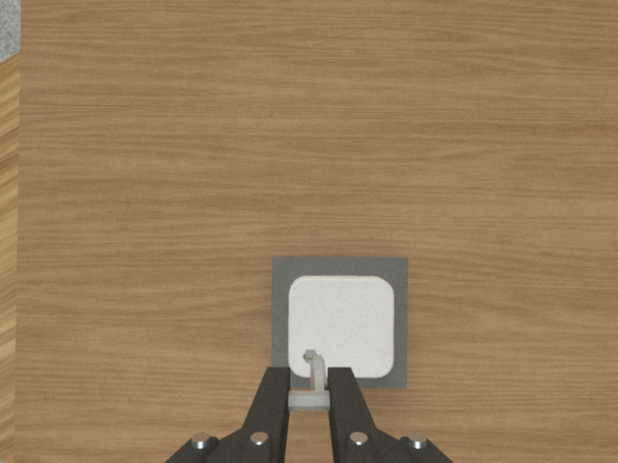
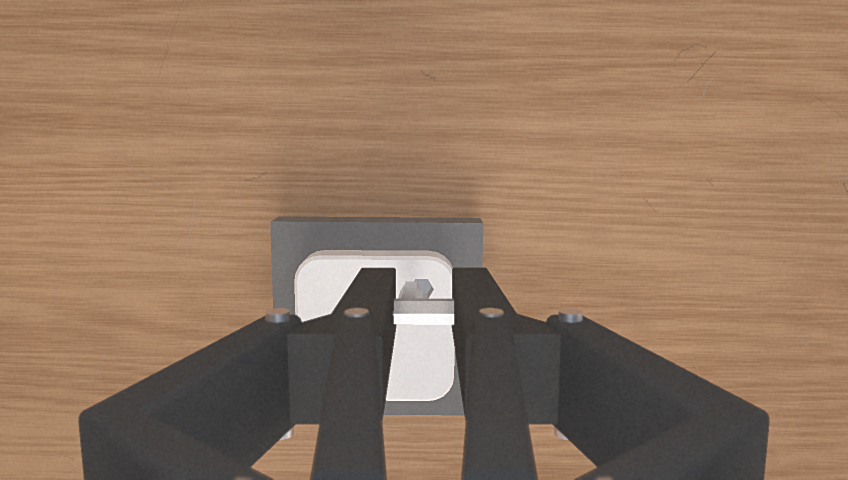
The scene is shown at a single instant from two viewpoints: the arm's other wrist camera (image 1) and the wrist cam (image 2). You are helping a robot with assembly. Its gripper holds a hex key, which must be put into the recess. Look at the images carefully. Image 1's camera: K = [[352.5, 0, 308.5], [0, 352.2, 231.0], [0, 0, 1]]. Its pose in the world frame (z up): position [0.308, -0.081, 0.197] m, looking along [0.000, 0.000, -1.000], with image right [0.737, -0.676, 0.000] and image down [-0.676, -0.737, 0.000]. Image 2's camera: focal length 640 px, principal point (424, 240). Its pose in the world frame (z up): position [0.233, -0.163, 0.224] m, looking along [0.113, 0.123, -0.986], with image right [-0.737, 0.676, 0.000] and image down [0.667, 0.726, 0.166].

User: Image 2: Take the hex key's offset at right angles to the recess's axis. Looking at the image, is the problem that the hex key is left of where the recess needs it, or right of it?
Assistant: It's left of it.
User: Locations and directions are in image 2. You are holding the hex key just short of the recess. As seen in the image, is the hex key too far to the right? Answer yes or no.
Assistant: No
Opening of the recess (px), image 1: (310, 356)
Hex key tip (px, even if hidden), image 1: (317, 360)
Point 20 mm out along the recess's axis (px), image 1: (310, 373)
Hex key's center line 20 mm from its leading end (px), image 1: (318, 381)
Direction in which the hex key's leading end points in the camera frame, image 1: [-0.01, -0.09, 1.00]
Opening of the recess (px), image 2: (421, 289)
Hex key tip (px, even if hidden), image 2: (411, 290)
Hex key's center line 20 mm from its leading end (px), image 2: (409, 301)
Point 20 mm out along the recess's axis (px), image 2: (421, 306)
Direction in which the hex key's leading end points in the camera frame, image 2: [0.01, -0.08, 1.00]
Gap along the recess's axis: 4 mm
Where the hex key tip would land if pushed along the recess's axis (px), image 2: (411, 287)
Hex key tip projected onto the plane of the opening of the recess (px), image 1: (316, 357)
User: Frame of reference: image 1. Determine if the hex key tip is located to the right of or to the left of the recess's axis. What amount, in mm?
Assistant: Right, 3 mm
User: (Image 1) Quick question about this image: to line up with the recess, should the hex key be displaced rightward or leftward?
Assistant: It should be displaced leftward.
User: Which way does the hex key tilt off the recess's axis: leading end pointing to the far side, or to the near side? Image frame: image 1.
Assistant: Near side
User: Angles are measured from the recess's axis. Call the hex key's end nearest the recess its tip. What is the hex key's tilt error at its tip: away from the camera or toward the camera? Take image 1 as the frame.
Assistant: The tip is off by 5.1° toward the camera.
